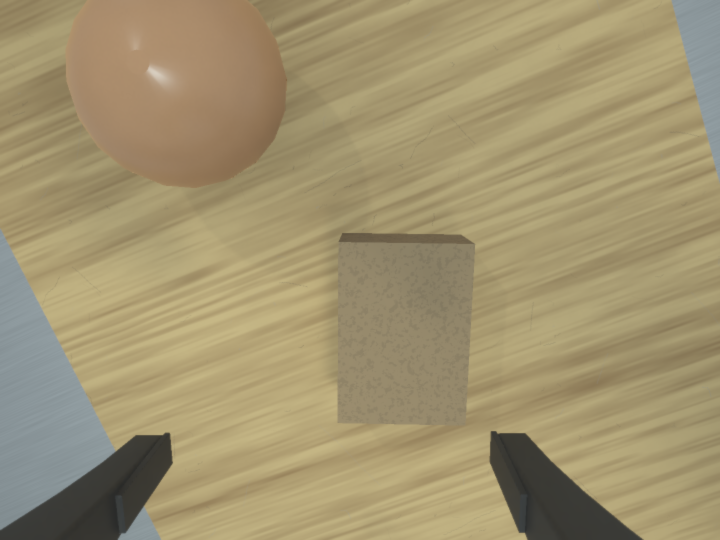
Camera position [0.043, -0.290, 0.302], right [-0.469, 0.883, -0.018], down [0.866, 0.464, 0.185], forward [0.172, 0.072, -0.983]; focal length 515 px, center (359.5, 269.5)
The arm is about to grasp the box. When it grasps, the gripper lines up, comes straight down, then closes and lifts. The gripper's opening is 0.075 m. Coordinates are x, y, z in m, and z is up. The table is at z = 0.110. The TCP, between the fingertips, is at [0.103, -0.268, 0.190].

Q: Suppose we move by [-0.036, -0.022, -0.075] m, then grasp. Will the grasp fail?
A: Yes.

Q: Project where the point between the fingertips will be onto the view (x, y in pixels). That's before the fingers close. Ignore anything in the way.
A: [336, 232]

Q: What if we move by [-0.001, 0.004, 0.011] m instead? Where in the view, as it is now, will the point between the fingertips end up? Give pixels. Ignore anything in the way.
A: [344, 478]
